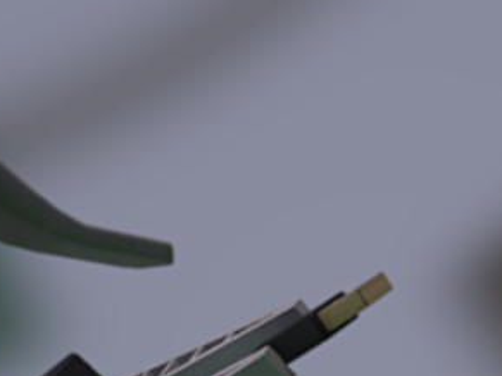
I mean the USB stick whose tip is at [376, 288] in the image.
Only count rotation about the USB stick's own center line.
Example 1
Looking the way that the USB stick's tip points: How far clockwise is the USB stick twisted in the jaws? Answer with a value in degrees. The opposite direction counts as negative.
-16
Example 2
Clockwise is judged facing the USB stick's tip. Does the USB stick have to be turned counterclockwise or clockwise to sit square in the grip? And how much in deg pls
Counterclockwise, 16°
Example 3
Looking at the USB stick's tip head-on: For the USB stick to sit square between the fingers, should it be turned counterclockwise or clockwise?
Counterclockwise
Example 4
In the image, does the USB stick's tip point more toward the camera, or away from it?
Toward
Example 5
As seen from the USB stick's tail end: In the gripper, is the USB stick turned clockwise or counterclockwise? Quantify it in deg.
Counterclockwise, 16°
